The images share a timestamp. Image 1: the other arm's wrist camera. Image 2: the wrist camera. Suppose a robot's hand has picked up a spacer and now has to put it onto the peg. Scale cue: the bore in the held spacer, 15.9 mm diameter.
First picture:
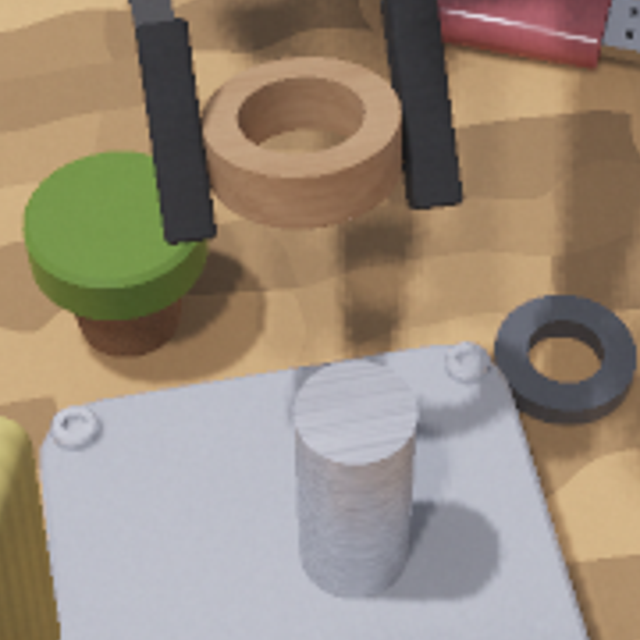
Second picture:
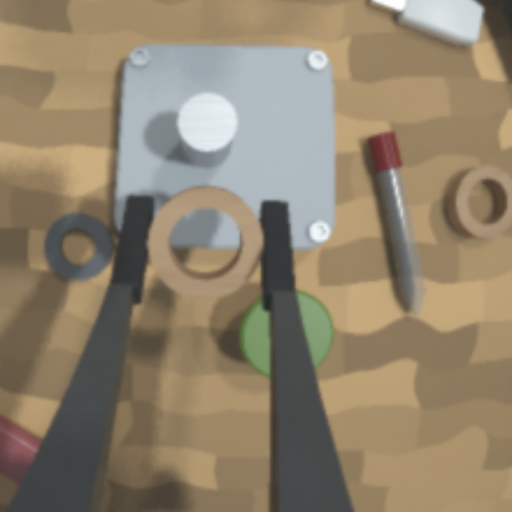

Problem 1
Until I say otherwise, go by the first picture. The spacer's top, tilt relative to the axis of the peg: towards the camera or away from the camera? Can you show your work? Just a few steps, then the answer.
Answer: Lower end at (305, 167)
10 mm back along its center line: (300, 104)
If it were straight, that would be at (304, 112)
The difference has a component of 9.5 px away from the camera
At about 5.87 px/mm, that's 9.5 / 5.87 = 1.6 mm
Its top leans asin(1.6 / 10) = 9° that way, so its lower end points towards the camera
Answer: Away
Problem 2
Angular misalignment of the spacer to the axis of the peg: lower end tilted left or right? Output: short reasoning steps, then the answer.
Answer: Lower end at (305, 167)
10 mm back along its center line: (300, 104)
If it were straight, that would be at (304, 112)
The difference has a component of 3.9 px left
At about 8.17 px/mm, that's 3.9 / 8.17 = 0.5 mm
Its top leans asin(0.5 / 10) = 3° that way, so its lower end points right
Answer: Right
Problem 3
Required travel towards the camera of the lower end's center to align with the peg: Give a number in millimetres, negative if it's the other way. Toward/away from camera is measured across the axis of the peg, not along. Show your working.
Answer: The first picture: lower end at (305, 167), peg at (355, 411)
The second picture: lower end at (205, 238), peg at (207, 121)
Let g be the gap along the axis, d the offset away from the first picture's camera, and s the offset to the right in the first picture
s ≈ -5.9 mm
In the first picture it looks 30.8 mm out along the axis: 0.56 g + 0.83 d + 0.02 s = 30.8
In the second picture it looks -26.8 mm out along the axis: 0.21 g - 0.96 d + 0.19 s = -26.8
Solving: g = 11.8 mm, d = 29.3 mm
Answer: 29.3
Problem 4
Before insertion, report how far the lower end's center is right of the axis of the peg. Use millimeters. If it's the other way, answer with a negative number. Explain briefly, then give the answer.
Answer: Lower end at (305, 167), peg at (355, 411)
Gap along the axis ≈ 11.7 mm
Pushed straight on, it lands at (307, 226)
Its miss has a component of 46.6 px left
Scale that way ≈ 7.89 px/mm
Offset = 46.6 / 7.89 = 5.9 mm
Answer: -5.9
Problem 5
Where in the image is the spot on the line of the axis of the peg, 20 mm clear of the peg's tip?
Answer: (356, 311)
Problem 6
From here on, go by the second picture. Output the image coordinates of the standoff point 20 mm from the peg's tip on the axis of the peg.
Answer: (207, 103)
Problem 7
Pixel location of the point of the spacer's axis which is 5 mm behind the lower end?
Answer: (205, 242)
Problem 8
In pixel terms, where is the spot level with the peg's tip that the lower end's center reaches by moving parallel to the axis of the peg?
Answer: (205, 239)
